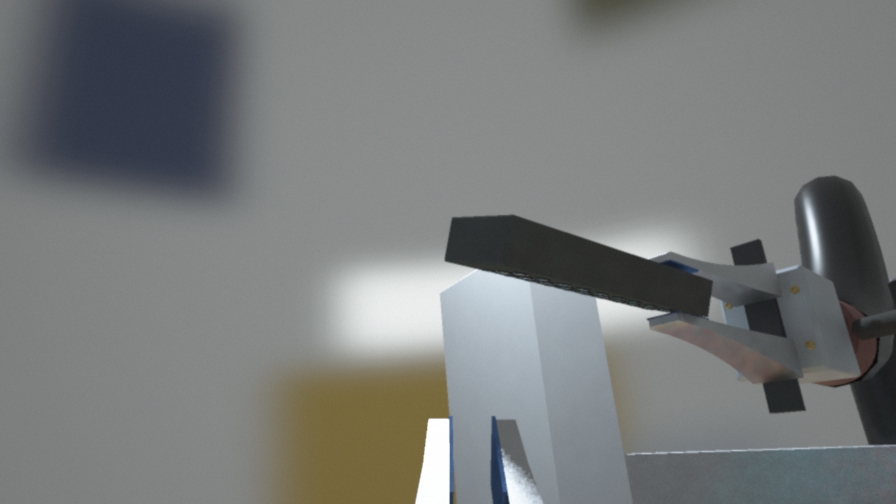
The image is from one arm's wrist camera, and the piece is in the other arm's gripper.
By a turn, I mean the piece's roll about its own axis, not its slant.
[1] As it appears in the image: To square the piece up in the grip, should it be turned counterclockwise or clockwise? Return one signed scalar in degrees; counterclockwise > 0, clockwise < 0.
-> 20
